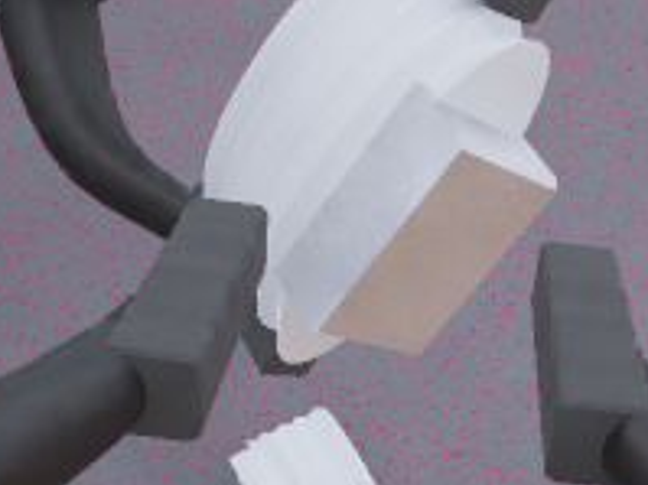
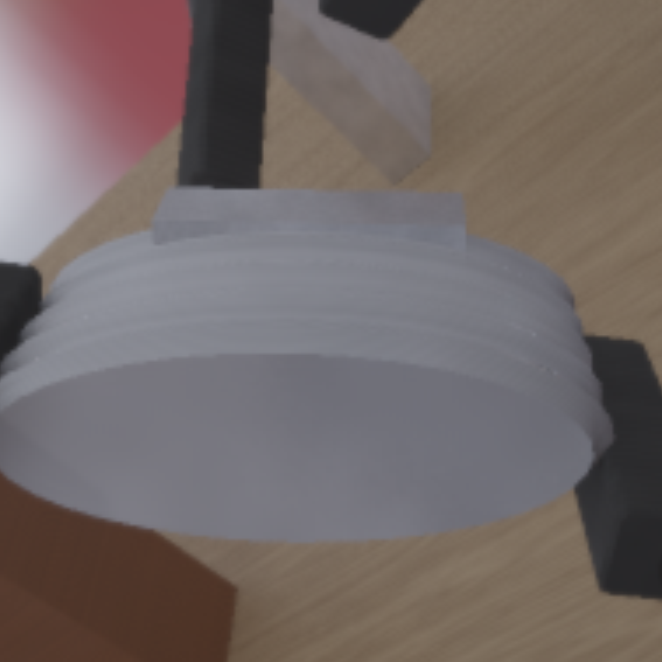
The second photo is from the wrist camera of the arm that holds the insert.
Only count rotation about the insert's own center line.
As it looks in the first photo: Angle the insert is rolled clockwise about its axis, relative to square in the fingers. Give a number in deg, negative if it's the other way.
7
